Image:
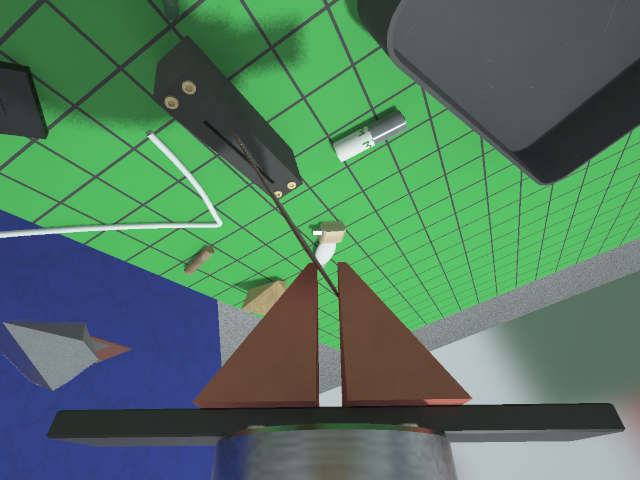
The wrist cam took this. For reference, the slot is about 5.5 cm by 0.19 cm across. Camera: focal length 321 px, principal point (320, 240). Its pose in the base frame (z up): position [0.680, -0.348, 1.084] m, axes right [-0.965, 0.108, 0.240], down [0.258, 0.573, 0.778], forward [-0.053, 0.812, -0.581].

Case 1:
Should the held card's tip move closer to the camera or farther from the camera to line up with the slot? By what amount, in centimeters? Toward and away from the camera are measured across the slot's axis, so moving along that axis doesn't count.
0.31 cm farther
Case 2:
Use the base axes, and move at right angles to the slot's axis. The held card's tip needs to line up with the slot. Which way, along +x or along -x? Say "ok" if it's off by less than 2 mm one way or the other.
+x
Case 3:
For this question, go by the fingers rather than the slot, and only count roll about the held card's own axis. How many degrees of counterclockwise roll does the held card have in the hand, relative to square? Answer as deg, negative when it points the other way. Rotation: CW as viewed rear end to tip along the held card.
22
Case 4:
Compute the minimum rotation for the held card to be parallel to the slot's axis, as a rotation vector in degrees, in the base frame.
[-10, 12, 0]
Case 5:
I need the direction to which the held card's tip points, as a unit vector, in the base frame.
[0.21, 0.17, -0.96]
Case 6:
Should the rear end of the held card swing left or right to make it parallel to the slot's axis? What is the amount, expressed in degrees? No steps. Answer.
11 degrees left
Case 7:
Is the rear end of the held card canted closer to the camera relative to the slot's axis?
yes
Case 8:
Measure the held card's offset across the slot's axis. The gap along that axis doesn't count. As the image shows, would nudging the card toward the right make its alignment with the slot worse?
Yes
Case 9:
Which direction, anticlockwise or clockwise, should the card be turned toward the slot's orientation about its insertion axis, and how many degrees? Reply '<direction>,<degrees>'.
anticlockwise,12
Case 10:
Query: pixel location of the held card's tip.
(260, 174)
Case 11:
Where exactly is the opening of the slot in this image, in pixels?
(242, 156)
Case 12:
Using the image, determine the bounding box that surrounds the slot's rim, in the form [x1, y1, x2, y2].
[203, 121, 274, 183]
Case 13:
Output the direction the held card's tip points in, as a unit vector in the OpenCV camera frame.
[-0.42, -0.59, 0.69]
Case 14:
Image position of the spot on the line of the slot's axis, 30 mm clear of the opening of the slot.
(248, 193)
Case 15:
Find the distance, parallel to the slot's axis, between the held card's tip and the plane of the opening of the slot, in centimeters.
2.09 cm
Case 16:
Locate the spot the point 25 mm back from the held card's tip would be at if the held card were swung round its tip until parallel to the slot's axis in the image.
(268, 210)
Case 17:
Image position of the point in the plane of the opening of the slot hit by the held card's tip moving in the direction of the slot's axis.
(255, 149)
